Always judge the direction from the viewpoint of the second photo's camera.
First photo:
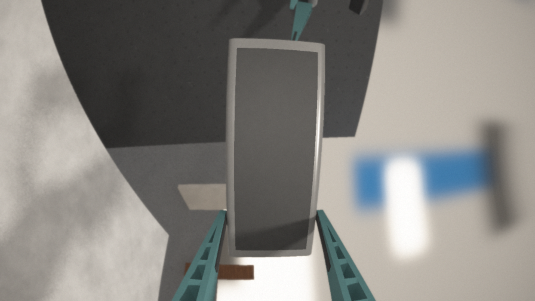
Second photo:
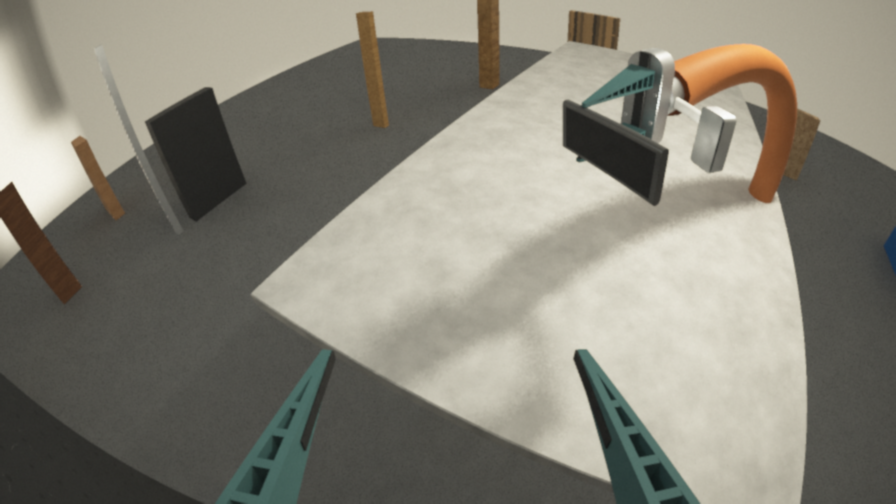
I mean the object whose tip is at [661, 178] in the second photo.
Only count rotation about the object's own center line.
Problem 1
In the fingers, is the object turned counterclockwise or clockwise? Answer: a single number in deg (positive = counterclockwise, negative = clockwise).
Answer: +3.5
